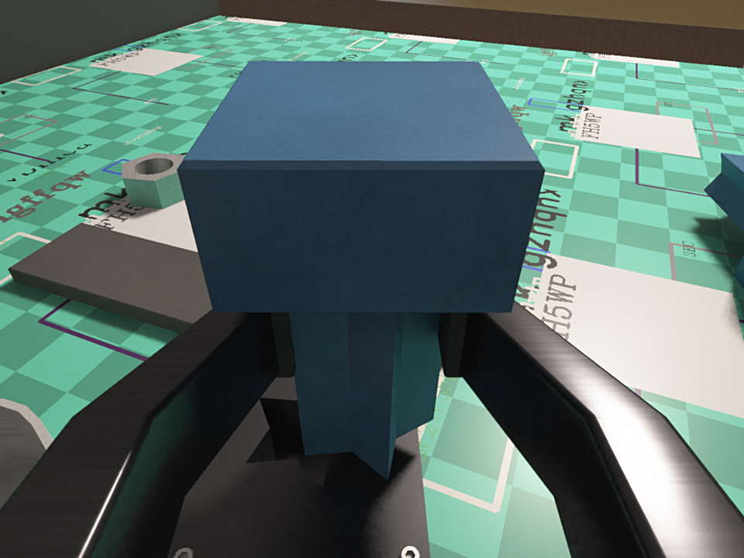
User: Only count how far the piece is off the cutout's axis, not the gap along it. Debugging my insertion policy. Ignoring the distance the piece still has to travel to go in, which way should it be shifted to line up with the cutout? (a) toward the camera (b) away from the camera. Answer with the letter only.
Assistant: b
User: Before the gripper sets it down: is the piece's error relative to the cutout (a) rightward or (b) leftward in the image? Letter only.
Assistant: a
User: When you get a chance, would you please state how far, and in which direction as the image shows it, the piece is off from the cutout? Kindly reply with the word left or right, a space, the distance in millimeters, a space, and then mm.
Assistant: right 18.9 mm
